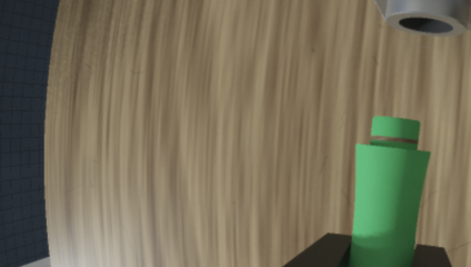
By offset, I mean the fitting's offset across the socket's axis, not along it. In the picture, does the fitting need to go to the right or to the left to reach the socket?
It needs to go to the right.
